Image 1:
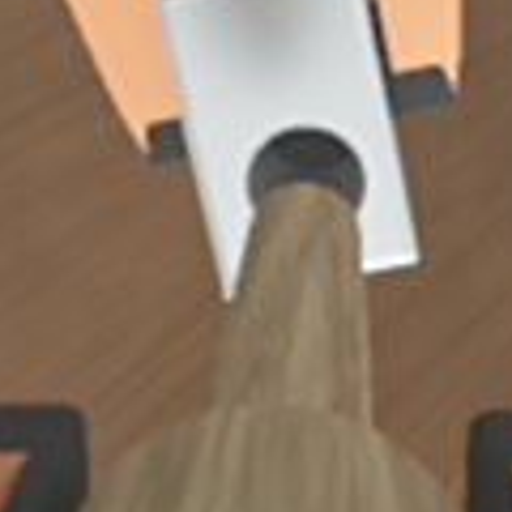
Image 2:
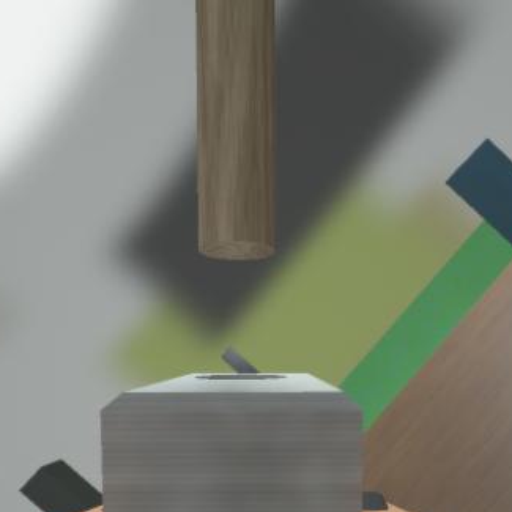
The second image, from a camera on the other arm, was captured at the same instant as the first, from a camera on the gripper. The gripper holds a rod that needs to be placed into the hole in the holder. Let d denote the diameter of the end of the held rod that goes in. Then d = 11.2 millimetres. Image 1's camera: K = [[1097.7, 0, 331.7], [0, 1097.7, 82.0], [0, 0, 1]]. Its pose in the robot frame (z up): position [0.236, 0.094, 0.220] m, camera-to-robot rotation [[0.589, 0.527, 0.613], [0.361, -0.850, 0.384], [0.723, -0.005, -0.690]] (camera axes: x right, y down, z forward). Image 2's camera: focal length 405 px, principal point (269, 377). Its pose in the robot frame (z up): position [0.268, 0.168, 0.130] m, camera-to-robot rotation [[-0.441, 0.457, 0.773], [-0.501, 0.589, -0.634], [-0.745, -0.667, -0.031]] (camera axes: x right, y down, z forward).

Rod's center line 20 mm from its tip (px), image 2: (236, 111)
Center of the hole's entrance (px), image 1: (306, 184)
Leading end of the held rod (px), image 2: (237, 251)
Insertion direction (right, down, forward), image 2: [0.00, 1.00, 0.06]
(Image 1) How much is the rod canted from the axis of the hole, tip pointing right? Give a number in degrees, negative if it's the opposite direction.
0
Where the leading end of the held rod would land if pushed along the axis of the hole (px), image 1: (309, 183)
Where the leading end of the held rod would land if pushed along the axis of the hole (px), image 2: (238, 376)
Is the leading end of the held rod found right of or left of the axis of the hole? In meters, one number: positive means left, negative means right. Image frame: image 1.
-0.0004
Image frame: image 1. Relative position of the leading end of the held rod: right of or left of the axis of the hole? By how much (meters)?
0.0004 m right
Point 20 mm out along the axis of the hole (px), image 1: (299, 245)
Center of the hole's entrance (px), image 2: (241, 376)
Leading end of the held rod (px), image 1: (304, 238)
